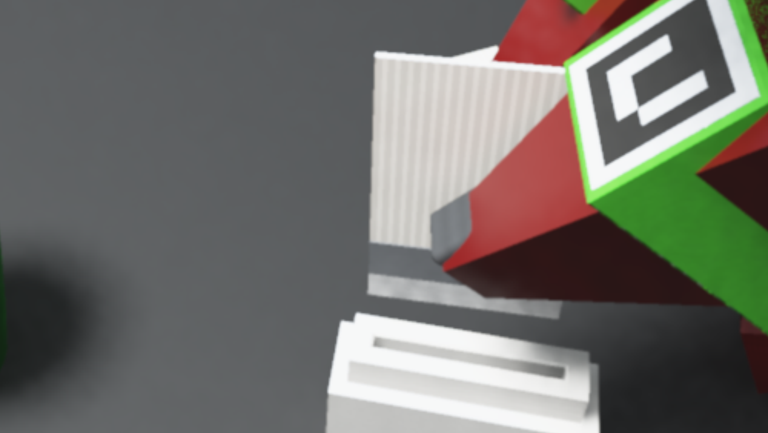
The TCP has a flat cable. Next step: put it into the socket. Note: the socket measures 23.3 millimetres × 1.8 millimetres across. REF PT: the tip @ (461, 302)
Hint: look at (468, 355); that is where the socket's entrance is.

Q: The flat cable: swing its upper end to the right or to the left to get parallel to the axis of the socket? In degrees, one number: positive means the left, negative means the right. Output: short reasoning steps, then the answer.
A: Tip at (461, 302)
30 mm back along its center line: (482, 127)
If it were straight, that would be at (493, 128)
The difference has a component of 10.7 px to the left
At about 9.89 px/mm, that's 10.7 / 9.89 = 1.1 mm
Its upper end leans asin(1.1 / 30) = 2° that way, so its tip points to the right
So: -2

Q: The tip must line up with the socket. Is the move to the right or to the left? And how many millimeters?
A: 1.9 mm right

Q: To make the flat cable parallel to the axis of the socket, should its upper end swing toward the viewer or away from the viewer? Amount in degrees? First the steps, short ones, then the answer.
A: Tip at (461, 302)
30 mm back along its center line: (482, 127)
If it were straight, that would be at (493, 128)
The difference has a component of 0.1 px toward the viewer
At about 6.66 px/mm, that's 0.1 / 6.66 = 0.0 mm
Its upper end leans asin(0.0 / 30) = 0° that way
So: 0°

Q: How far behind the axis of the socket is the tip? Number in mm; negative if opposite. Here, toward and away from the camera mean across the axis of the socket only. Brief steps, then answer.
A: Tip at (461, 302), socket at (468, 355)
Gap along the axis ≈ 6.1 mm
Pushed straight in, it lands at (456, 331)
Its miss has a component of 21.1 px away from the viewer
Scale that way ≈ 6.56 px/mm
Offset = 21.1 / 6.56 = 3.2 mm
So: 3.2

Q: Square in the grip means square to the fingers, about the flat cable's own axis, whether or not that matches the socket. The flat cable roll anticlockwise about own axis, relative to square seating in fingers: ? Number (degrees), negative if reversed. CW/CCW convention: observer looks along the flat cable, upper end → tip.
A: -7

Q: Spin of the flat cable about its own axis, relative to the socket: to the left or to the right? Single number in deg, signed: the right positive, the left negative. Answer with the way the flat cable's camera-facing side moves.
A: 1
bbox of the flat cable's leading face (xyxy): [368, 286, 558, 319]
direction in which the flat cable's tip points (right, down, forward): [0.10, 0.72, 0.69]
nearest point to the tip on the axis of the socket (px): (473, 326)
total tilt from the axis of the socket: 2°
